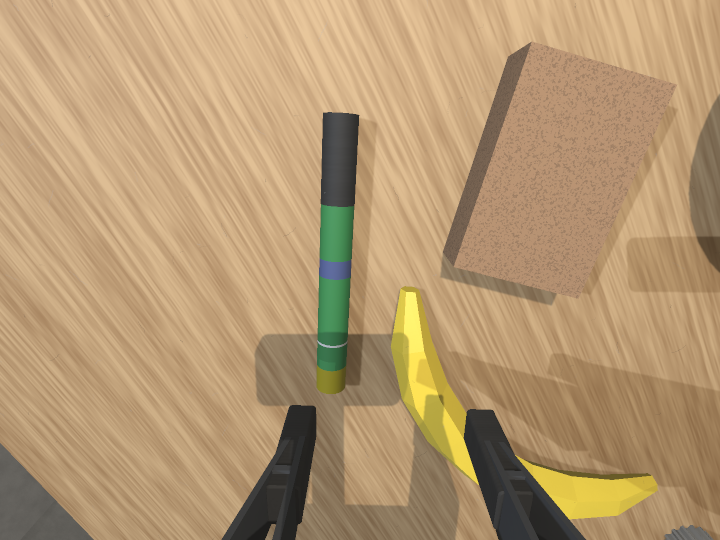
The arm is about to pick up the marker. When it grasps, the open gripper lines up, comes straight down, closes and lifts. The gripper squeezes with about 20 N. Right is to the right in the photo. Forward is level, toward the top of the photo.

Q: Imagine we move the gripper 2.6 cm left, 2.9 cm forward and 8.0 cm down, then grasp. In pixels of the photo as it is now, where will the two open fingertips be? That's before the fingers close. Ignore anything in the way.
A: (282, 265) and (379, 267)

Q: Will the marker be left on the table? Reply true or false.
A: false

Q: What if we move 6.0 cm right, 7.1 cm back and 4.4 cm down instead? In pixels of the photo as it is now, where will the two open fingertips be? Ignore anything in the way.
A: (454, 482) and (554, 485)

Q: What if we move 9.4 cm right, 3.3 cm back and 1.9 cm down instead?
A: (559, 460) and (683, 463)

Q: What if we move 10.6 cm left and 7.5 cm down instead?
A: (129, 322) and (224, 324)

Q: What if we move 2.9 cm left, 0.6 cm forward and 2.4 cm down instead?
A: (248, 365) and (375, 367)

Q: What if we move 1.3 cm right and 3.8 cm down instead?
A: (357, 361) and (473, 363)

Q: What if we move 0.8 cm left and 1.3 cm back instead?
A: (295, 453) and (438, 457)

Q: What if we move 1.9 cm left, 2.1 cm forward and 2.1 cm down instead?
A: (270, 335) and (404, 337)
